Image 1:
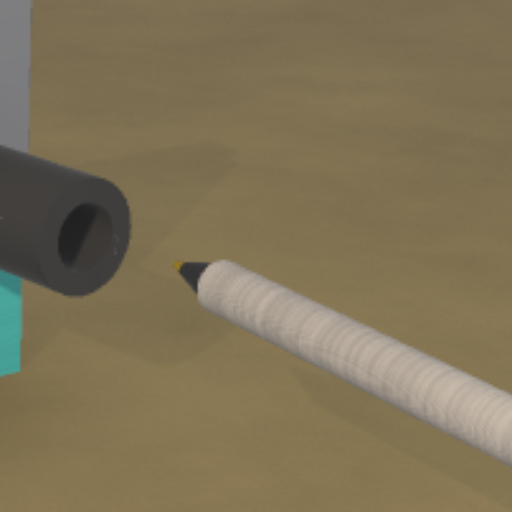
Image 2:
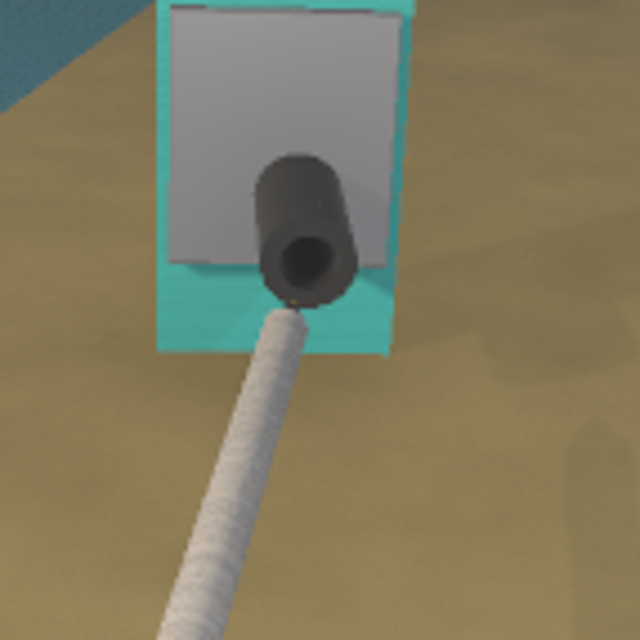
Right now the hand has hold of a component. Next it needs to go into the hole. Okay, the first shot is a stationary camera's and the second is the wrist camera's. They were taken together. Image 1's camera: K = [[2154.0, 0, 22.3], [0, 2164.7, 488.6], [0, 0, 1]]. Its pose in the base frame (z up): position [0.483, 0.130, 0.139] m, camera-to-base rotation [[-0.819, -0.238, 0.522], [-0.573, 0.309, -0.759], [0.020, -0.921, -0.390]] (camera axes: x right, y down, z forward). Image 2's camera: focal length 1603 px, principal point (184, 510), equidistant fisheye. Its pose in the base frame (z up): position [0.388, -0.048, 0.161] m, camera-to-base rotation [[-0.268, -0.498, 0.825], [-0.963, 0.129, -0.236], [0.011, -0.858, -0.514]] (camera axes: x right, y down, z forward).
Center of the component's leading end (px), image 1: (174, 264)
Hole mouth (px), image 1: (85, 237)
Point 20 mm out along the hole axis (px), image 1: (169, 267)
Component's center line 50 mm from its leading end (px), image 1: (379, 365)
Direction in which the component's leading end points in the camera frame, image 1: [-0.49, -0.35, 0.80]
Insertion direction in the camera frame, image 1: [-0.63, -0.32, 0.71]
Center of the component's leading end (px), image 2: (294, 301)
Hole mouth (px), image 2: (308, 263)
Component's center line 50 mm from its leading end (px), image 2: (255, 427)
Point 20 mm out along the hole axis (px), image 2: (314, 303)
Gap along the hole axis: 25.8 mm
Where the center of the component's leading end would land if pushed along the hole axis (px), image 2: (287, 249)
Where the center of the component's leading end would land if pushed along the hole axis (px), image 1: (65, 224)
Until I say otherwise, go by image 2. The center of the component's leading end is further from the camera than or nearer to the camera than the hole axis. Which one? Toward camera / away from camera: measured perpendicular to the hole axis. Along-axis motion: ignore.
Nearer
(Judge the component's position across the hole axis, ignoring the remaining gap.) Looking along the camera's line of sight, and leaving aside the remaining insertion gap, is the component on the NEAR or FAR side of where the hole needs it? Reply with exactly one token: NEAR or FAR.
NEAR
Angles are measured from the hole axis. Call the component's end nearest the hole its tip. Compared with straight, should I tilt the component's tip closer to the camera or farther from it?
Closer to the camera.
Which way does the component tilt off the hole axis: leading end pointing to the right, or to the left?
Right
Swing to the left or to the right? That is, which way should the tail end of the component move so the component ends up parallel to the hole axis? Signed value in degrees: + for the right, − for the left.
10
